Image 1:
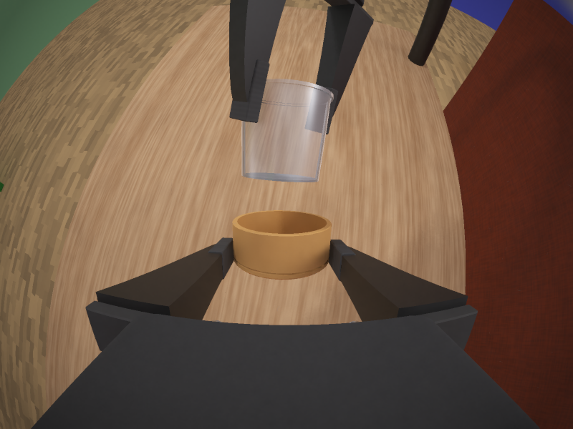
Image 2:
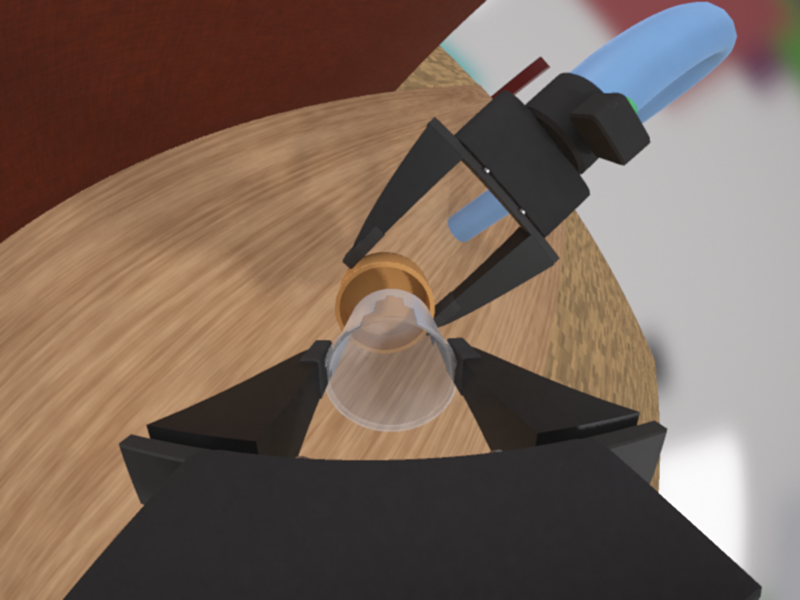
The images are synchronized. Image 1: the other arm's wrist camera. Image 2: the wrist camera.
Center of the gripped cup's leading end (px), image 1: (280, 177)
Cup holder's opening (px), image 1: (282, 220)
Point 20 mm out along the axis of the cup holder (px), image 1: (282, 189)
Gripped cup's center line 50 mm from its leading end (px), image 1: (286, 97)
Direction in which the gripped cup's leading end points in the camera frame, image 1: [-0.07, 0.98, 0.21]
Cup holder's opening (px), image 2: (384, 310)
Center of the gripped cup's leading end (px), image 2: (391, 328)
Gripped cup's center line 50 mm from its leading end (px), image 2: (390, 377)
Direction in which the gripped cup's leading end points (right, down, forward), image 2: [-0.01, -0.31, 0.95]
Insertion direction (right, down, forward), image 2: [-0.04, -0.35, 0.94]
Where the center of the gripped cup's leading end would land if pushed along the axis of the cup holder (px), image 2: (390, 309)
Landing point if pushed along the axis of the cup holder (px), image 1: (279, 221)

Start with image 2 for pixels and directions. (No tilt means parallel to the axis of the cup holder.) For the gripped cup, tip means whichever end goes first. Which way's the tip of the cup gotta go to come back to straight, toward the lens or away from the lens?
Toward

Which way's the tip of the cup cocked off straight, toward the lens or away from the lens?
Away

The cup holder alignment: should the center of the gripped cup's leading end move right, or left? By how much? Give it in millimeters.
Left, 3.3 mm

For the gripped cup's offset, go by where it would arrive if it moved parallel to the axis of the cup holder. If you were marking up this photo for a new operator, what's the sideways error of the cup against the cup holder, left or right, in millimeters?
Right, 3.3 mm

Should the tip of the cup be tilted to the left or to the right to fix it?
The tip should be tilted to the left.

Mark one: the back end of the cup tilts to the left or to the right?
left
